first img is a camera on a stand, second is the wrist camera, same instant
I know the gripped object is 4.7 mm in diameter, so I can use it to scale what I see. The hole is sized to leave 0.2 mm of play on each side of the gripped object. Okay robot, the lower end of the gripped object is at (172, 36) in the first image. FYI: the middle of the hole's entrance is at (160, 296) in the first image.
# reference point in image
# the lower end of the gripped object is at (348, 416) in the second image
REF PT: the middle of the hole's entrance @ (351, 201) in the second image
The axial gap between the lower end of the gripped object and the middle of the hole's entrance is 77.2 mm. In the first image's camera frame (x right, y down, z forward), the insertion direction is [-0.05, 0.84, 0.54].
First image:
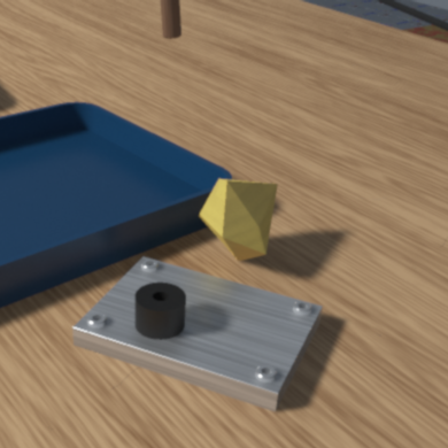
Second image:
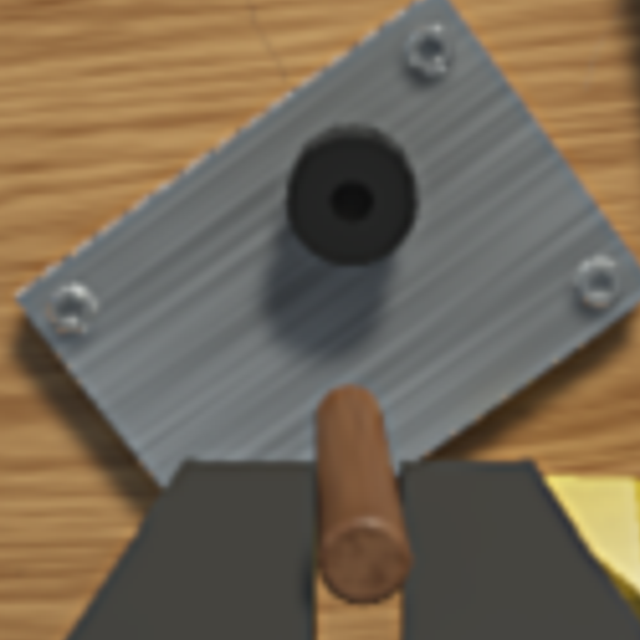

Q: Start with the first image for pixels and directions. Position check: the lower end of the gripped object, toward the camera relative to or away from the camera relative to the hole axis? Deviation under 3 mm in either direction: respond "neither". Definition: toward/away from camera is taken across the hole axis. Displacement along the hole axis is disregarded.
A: neither
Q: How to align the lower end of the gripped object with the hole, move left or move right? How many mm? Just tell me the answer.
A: Left, 1.4 mm
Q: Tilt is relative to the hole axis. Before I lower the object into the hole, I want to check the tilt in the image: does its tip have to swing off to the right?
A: No
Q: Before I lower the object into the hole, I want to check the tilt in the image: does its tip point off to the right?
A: Yes
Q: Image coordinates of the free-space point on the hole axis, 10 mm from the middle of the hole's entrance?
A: (161, 268)
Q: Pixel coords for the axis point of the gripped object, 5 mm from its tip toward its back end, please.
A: (170, 15)
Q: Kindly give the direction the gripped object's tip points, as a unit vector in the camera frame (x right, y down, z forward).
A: [0.05, 0.83, 0.56]
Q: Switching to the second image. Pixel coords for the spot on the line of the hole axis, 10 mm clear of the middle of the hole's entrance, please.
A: (351, 217)
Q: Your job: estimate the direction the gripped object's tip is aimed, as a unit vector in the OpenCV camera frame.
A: [-0.03, -0.01, 1.00]
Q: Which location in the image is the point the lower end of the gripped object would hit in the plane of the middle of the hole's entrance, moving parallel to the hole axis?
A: (352, 215)
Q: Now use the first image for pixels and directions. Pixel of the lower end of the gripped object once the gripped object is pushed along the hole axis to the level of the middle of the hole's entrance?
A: (165, 294)
